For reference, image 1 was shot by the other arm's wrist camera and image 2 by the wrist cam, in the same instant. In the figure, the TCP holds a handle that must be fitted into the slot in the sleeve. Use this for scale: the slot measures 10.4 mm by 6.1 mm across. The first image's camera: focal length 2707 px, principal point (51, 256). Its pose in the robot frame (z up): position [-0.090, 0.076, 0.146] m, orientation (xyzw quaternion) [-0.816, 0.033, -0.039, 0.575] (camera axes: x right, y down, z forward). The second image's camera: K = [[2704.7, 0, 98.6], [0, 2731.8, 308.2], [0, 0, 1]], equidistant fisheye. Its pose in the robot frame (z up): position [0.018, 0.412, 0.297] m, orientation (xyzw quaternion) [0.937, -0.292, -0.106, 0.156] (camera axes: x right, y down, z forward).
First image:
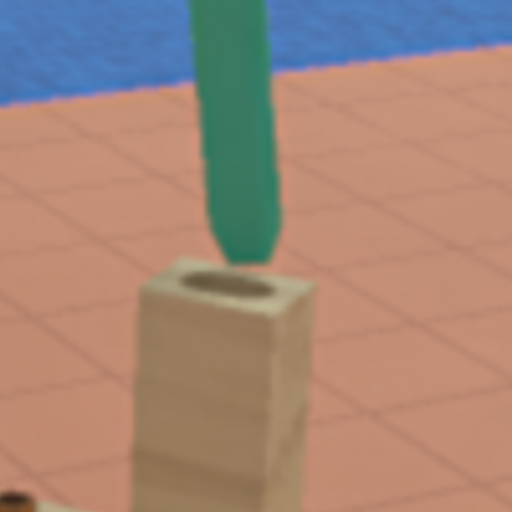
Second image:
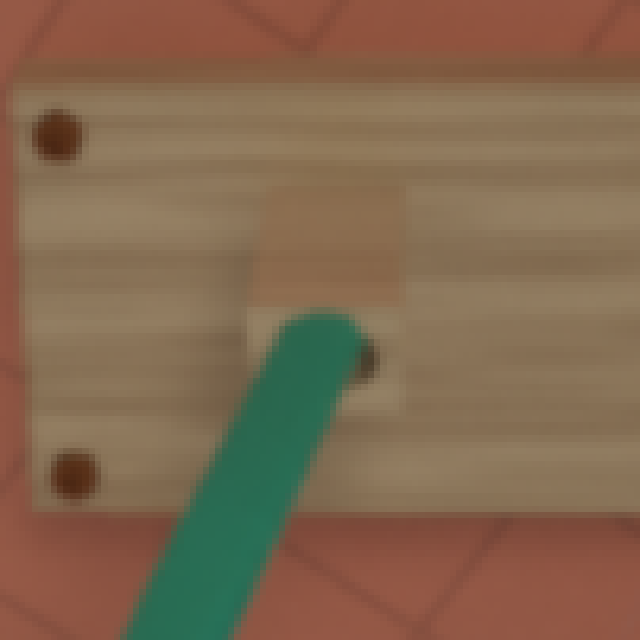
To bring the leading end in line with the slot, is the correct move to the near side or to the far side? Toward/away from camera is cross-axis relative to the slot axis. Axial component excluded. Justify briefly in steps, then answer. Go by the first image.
The first image: leading end at (248, 262), slot at (227, 285)
The second image: leading end at (328, 323), slot at (325, 360)
Let g be the gap along the axis, d the offset away from the first image's camera, and s the offset to the right in the first image
s ≈ 2.0 mm
In the first image it looks 2.4 mm out along the axis: 0.94 g + 0.34 d = 2.4
In the second image it looks -3.6 mm out along the axis: 0.37 g - 0.82 d - 0.43 s = -3.6
Solving: g = 1.2 mm, d = 3.9 mm
Answer: near side

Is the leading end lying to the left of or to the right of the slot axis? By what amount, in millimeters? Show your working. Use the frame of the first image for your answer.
Leading end at (248, 262), slot at (227, 285)
Gap along the axis ≈ 1.2 mm
Pushed straight in, it lands at (247, 273)
Its miss has a component of 19.6 px right
Scale that way ≈ 9.69 px/mm
Offset = 19.6 / 9.69 = 2.0 mm
Answer: right, 2.0 mm

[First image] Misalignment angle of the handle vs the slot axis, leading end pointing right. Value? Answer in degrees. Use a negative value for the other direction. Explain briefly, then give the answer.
Leading end at (248, 262)
20 mm back along its center line: (233, 74)
If it were straight, that would be at (258, 77)
The difference has a component of 25.4 px left
At about 9.86 px/mm, that's 25.4 / 9.86 = 2.6 mm
Its rear end leans asin(2.6 / 20) = 7° that way, so its leading end points right
Answer: +7

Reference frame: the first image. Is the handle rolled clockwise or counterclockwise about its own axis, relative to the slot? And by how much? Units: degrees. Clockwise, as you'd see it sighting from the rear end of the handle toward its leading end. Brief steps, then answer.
Across its leading end, its midline runs from (226, 261) to (270, 263)
Matched to the slot, that would run from (226, 261) to (270, 263)
So it's rolled about 0°
Answer: 0°

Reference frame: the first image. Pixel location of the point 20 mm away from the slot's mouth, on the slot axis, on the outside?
(237, 98)

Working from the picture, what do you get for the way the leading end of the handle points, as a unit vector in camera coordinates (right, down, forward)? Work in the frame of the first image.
[0.10, 0.96, 0.27]

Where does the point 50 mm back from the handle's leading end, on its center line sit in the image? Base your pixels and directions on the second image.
(222, 543)

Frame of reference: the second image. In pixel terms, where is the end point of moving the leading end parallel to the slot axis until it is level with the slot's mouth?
(329, 319)

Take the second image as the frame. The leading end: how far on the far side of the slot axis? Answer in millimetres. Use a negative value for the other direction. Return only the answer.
-4.3

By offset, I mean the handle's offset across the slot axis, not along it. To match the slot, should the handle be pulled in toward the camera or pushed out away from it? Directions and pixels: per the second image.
Pushed out
